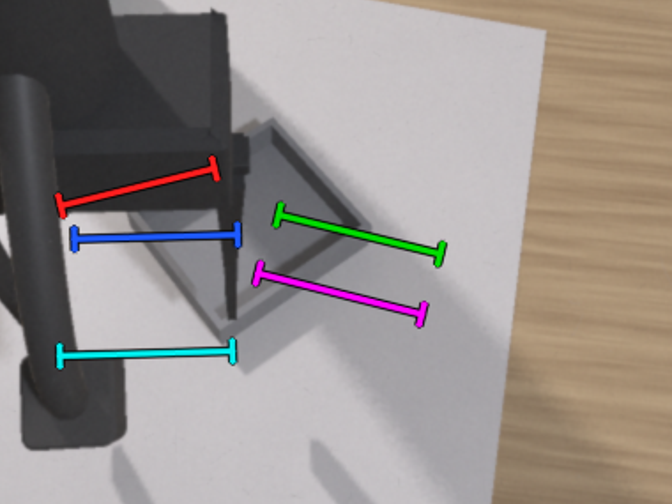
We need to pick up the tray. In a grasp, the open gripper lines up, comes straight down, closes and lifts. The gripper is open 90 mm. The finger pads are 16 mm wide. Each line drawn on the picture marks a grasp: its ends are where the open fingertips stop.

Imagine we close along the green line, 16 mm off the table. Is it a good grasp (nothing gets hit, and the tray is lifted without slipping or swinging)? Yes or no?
Yes
